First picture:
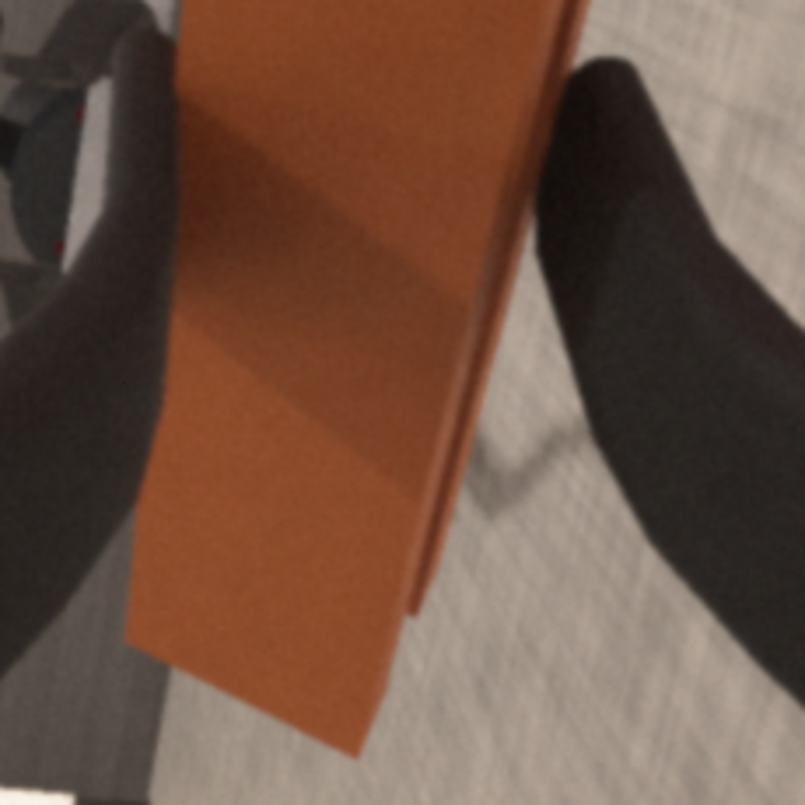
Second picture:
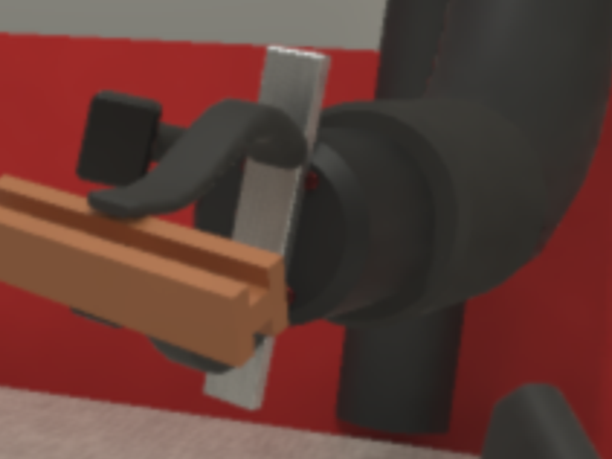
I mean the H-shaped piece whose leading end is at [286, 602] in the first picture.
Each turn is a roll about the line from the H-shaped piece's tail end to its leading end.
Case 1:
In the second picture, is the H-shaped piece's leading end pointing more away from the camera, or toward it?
Toward
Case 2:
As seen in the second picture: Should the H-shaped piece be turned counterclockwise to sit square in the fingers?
No
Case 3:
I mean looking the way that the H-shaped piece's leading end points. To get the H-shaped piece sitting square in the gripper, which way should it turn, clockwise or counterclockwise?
Counterclockwise
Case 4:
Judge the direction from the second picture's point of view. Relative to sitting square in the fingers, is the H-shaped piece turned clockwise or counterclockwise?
Counterclockwise
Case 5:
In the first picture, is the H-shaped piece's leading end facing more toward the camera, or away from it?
Away
